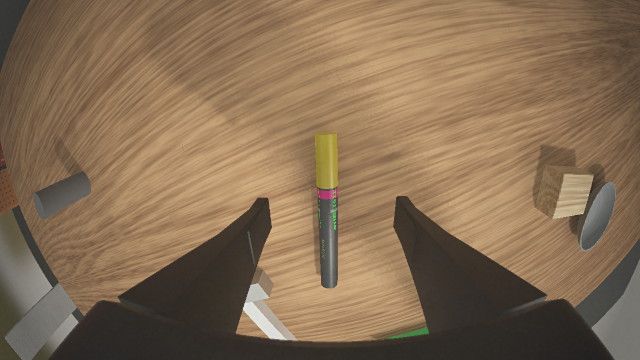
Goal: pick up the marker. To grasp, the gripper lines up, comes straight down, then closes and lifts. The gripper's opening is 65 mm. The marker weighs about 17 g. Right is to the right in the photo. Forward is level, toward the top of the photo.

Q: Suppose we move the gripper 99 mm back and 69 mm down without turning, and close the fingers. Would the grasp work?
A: Yes

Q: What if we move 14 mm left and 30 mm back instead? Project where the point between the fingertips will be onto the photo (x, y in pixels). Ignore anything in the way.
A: [306, 259]

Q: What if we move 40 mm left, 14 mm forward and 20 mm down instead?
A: [264, 175]
